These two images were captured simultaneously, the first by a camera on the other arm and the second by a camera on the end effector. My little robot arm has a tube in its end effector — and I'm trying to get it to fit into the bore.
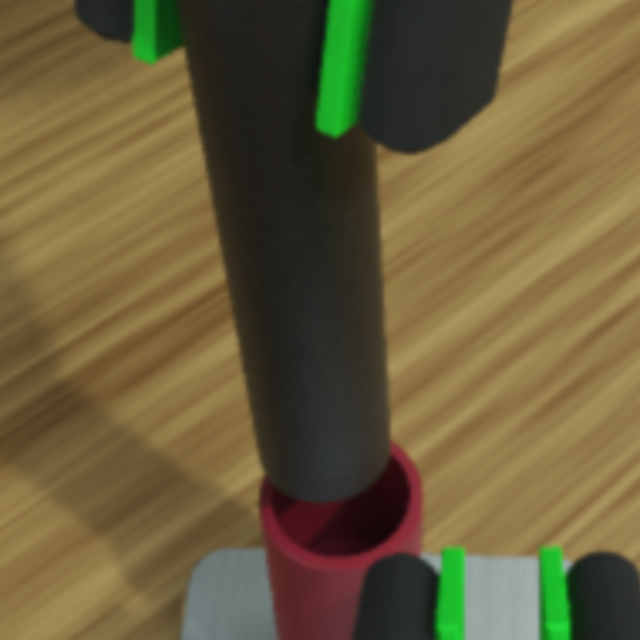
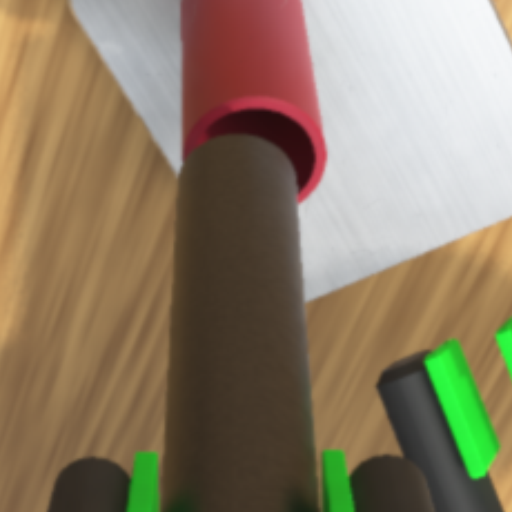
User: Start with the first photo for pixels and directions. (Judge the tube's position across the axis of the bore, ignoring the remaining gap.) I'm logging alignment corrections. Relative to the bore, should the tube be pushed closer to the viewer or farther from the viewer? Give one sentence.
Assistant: It should be pushed closer to the viewer.
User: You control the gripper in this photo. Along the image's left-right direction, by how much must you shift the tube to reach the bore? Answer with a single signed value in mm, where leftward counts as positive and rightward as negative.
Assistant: -1.5 mm
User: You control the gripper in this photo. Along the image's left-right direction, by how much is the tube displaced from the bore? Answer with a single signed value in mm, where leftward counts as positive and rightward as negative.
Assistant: +1.5 mm
